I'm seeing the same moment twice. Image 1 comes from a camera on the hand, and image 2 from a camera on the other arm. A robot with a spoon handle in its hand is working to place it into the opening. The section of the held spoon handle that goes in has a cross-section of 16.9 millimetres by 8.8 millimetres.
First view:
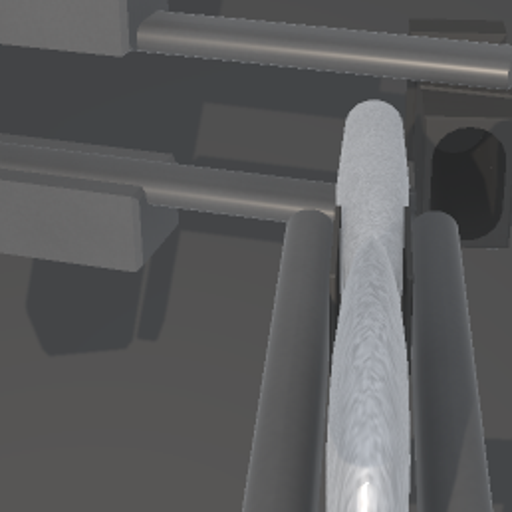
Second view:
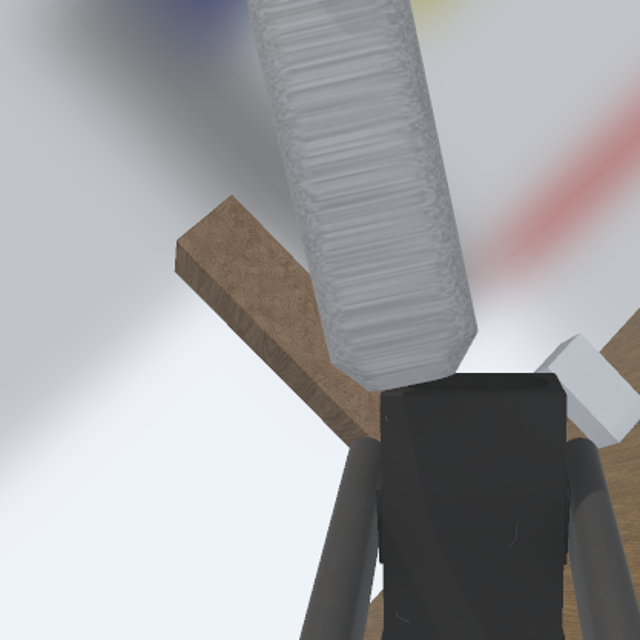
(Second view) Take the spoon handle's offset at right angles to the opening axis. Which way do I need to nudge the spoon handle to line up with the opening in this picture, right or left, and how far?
Right, 7.4 mm
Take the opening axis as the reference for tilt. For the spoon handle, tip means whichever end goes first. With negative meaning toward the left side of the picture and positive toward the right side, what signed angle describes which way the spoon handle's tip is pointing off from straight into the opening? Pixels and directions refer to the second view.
+12°
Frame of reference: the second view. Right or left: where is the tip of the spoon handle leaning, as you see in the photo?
right
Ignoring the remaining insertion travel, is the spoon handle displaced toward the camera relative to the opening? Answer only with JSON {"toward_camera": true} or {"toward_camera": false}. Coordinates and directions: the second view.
{"toward_camera": true}
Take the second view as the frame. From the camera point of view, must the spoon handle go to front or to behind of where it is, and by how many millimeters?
To behind, 14.8 mm
